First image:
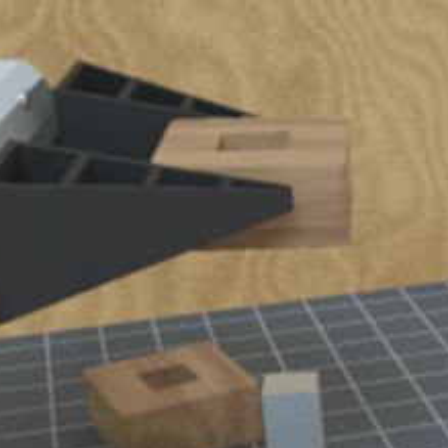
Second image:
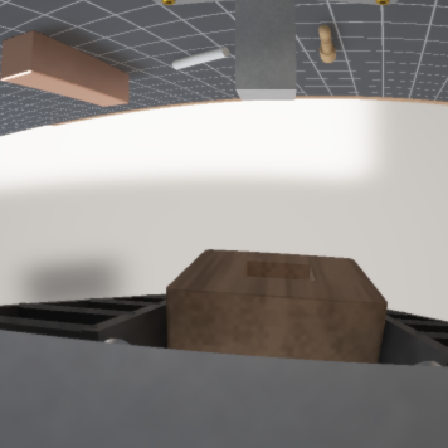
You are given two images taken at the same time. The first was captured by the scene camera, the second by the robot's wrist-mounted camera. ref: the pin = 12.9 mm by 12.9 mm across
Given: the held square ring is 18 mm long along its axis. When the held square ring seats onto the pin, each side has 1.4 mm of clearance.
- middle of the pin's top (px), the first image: (289, 383)
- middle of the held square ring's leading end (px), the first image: (261, 219)
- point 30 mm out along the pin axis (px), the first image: (277, 265)
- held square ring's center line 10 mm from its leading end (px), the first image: (257, 177)
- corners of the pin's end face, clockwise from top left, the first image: (265, 374), (317, 371), (315, 392), (261, 395)
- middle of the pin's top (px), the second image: (267, 95)
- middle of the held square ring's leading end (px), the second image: (278, 269)
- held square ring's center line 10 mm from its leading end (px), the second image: (275, 311)
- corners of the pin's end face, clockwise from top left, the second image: (235, 89), (296, 89), (294, 100), (241, 100)
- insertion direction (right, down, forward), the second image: [0.00, -0.96, -0.29]
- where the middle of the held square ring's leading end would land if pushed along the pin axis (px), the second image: (280, 92)
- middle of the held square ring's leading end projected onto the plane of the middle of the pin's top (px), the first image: (278, 378)
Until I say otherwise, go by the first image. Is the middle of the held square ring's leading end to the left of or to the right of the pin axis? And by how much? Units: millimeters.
2.6 mm left
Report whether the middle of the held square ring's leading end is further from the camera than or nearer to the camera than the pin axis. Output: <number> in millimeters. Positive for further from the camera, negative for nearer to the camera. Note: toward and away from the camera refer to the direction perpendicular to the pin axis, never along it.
3.4
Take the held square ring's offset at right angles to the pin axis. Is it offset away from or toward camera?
Away
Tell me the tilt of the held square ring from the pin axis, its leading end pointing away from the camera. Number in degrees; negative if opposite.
2
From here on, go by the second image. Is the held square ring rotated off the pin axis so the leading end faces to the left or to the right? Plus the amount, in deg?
2° right
